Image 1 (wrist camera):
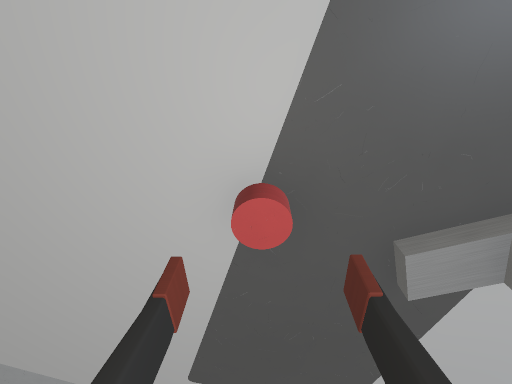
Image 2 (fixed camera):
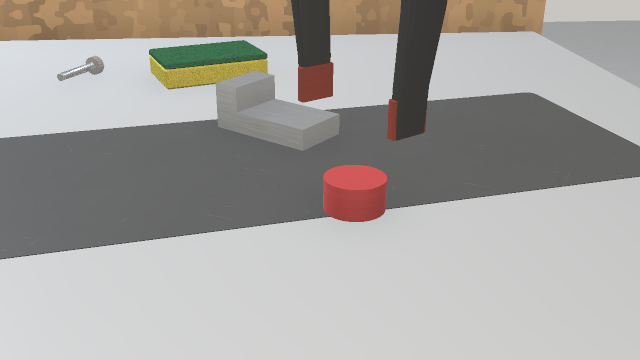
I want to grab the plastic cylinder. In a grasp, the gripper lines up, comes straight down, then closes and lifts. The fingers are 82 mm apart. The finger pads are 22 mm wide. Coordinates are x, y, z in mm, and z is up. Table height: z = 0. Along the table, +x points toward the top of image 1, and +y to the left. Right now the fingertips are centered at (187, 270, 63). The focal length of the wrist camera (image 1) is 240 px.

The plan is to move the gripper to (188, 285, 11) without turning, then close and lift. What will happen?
It's held firmly, and lifts cleanly.
